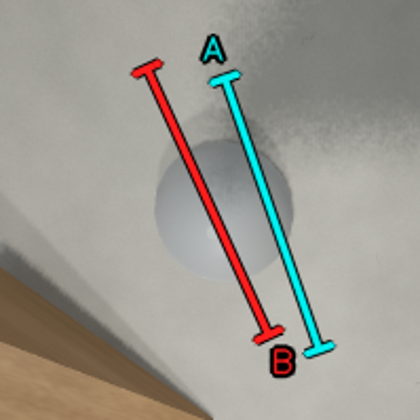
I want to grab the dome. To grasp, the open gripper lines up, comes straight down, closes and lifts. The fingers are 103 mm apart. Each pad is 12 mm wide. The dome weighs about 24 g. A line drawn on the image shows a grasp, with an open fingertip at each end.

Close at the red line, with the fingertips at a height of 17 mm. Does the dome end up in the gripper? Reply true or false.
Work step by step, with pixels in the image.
Open fingertips: (147, 68) and (268, 334)
Way in: clear.
The fingers overlap it by 10 mm from their tips.
They meet a corner or a slope.
That's too steep for friction to hold.
Answer: false
